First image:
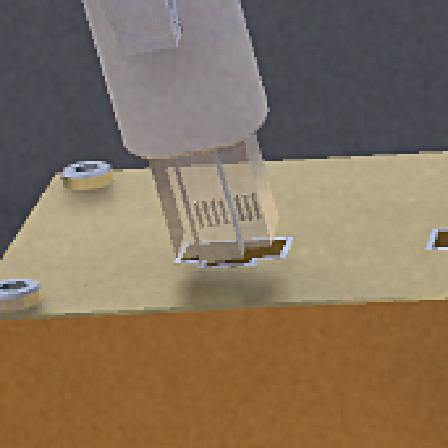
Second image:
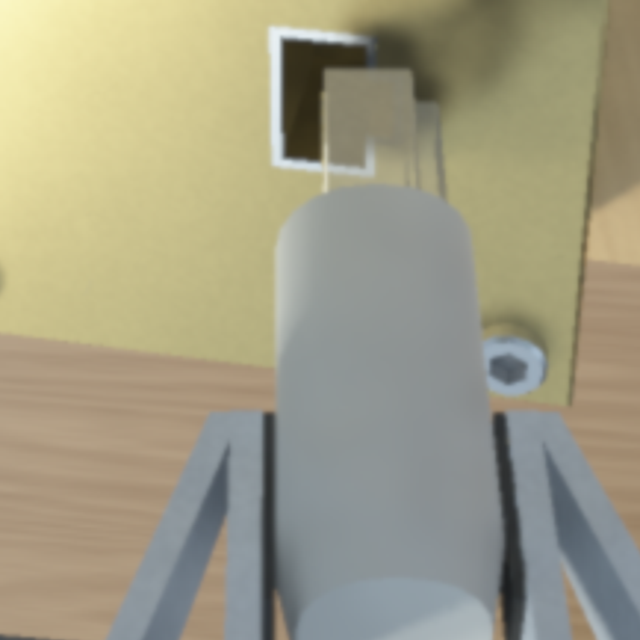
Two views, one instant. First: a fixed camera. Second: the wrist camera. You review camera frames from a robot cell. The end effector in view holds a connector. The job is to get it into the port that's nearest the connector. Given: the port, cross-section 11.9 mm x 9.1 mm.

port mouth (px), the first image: (234, 250)
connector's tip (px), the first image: (228, 240)
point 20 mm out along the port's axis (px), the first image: (216, 89)
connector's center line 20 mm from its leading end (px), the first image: (186, 91)
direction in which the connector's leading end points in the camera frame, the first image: [0.26, 0.90, 0.35]
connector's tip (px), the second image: (365, 124)
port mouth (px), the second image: (323, 103)
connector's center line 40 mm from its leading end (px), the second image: (388, 562)
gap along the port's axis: 2.4 mm
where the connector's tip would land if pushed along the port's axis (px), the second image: (370, 106)
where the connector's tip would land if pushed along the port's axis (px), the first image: (230, 260)

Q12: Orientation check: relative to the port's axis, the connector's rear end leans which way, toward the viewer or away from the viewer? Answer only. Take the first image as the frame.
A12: toward

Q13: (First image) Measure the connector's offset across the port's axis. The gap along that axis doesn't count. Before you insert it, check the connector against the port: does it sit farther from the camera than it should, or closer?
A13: Closer

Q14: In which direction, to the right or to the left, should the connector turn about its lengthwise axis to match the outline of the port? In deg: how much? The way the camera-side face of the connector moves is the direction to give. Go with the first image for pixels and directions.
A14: right, 1 degree

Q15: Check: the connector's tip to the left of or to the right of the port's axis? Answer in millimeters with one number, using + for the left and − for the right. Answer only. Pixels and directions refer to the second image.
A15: -3.7

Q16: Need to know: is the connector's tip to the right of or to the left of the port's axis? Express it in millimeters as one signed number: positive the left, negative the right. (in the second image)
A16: -3.7
